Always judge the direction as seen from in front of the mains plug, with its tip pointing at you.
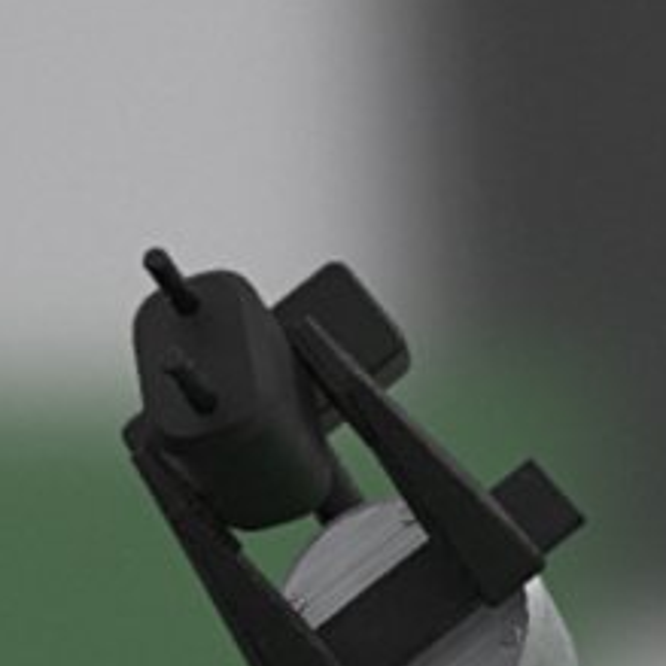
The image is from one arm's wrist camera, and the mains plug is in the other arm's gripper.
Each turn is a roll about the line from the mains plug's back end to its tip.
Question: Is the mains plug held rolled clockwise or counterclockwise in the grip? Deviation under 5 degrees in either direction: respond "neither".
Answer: clockwise

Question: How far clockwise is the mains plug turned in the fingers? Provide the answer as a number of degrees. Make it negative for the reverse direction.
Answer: 25
